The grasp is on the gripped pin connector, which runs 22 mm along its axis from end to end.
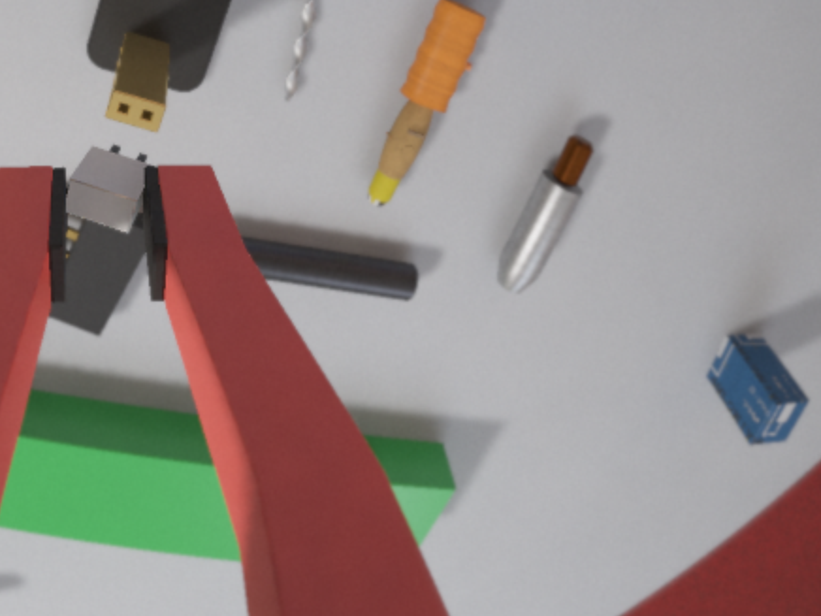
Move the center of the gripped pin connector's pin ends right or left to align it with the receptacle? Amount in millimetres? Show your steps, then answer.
Tip at (129, 153), receptacle at (135, 112)
Gap along the axis ≈ 23.4 mm
Pushed straight in, it lands at (136, 106)
Its miss has a component of 0.5 px right
Scale that way ≈ 4.81 px/mm
Offset = 0.5 / 4.81 = 0.1 mm
Answer: 0.1 mm left

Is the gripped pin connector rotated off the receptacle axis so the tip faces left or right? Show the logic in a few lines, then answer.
Tip at (129, 153)
20 mm back along its center line: (102, 199)
If it were straight, that would be at (121, 206)
The difference has a component of 19.5 px left
At about 6.3 px/mm, that's 19.5 / 6.3 = 3.1 mm
Its tail end leans asin(3.1 / 20) = 9° that way, so its tip points right
Answer: Right

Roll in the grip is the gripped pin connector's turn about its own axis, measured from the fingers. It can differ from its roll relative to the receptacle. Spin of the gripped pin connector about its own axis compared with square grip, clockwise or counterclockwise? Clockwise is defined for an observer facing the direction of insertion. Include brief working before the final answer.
Across its tip, its midline runs from (112, 147) to (146, 158)
Square in the fingers, that would run from (111, 151) to (147, 154)
So it's rolled about 14° clockwise
Answer: Clockwise

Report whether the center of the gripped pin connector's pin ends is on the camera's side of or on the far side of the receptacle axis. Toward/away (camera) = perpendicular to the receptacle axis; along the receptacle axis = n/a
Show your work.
Tip at (129, 153), receptacle at (135, 112)
Gap along the axis ≈ 23.4 mm
Pushed straight in, it lands at (136, 106)
Its miss has a component of 6.3 px towards the camera
Scale that way ≈ 4.45 px/mm
Offset = 6.3 / 4.45 = 1.4 mm
Answer: Camera's side

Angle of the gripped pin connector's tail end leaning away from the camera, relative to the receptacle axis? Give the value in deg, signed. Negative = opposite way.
-1

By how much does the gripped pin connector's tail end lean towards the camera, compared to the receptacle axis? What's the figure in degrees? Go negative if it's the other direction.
+1
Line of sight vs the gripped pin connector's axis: 25°
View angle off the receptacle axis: 22°
